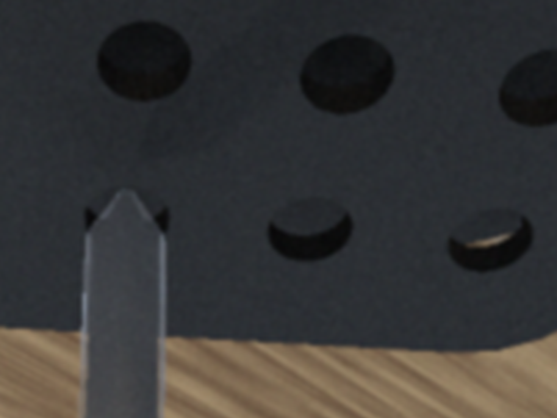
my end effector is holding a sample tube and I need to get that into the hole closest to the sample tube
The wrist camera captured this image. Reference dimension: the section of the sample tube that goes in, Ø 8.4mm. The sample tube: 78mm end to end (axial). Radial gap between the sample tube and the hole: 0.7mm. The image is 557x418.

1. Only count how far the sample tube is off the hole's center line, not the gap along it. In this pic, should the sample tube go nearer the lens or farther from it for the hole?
Farther

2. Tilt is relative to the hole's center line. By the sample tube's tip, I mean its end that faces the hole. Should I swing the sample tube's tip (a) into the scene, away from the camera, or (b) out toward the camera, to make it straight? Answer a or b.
b
